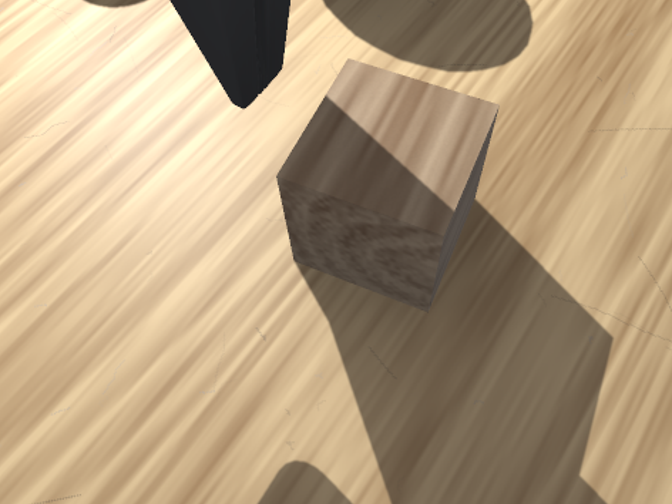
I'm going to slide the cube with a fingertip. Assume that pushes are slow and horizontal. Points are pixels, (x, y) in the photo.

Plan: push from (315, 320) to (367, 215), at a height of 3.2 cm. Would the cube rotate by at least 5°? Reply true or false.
false

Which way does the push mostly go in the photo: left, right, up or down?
up
